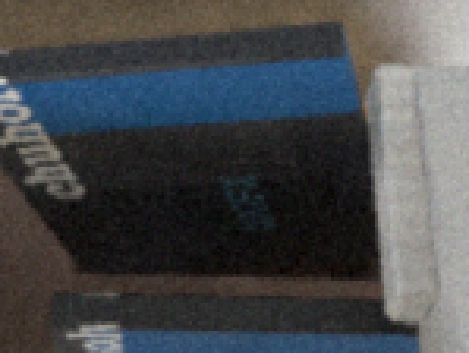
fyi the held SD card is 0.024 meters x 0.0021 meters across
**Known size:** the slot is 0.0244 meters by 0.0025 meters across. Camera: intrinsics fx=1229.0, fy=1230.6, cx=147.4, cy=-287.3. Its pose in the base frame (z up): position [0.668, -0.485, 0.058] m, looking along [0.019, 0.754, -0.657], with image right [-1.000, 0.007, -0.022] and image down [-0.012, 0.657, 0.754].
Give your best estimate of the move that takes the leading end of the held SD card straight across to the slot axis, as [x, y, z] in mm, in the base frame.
[0.7, 0.0, -1.0]
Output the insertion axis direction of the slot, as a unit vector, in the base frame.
[0.00, 1.00, 0.00]
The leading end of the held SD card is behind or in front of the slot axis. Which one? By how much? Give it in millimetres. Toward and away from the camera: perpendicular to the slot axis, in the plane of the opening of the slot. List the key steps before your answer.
Leading end at (237, 253), slot at (225, 259)
Gap along the axis ≈ 4.5 mm
Pushed straight in, it lands at (234, 272)
Its miss has a component of 11.0 px toward the viewer
Scale that way ≈ 13.16 px/mm
Offset = 11.0 / 13.16 = 0.8 mm
Answer: 0.8 mm in front
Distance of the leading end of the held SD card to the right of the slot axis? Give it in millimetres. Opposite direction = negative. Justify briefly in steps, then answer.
Leading end at (237, 253), slot at (225, 259)
Gap along the axis ≈ 4.5 mm
Pushed straight in, it lands at (234, 272)
Its miss has a component of 10.7 px to the right
Scale that way ≈ 12.75 px/mm
Offset = 10.7 / 12.75 = 0.8 mm
Answer: 0.8
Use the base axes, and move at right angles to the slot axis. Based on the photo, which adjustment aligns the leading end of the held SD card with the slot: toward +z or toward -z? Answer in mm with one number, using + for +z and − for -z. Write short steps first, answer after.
Move to the right ≈ -0.8 mm, along [-0.99, 0.00, 0.16]
Move away from the viewer ≈ 0.8 mm, along [-0.16, 0.00, -0.99]
z: -0.8 × 0.16 + 0.8 × -0.99 = -0.9 mm
Answer: -0.9
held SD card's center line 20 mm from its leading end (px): (180, 141)
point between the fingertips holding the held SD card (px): (172, 71)
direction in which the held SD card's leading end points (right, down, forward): [0.24, 0.67, 0.70]
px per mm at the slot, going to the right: 12.7
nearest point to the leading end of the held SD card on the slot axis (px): (228, 240)
